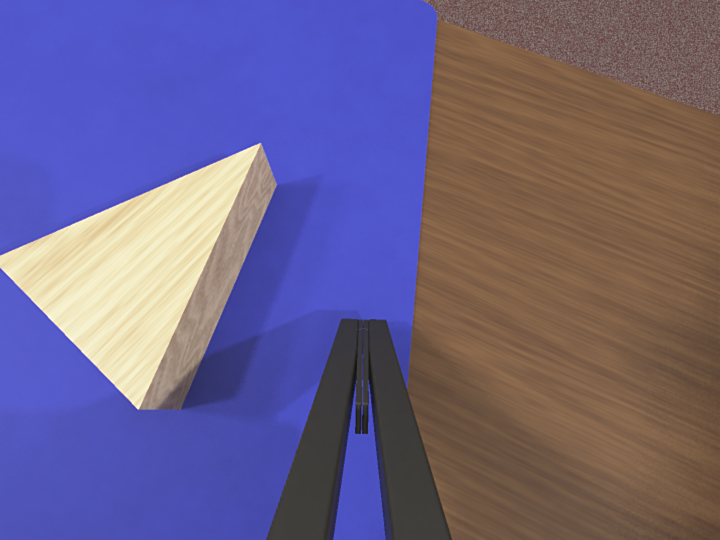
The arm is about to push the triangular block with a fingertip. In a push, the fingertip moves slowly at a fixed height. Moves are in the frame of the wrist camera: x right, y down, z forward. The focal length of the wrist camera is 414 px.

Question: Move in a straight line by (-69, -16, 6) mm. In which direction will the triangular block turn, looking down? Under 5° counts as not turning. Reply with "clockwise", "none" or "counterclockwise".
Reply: none

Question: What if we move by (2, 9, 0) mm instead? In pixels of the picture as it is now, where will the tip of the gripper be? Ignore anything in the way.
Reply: (370, 356)
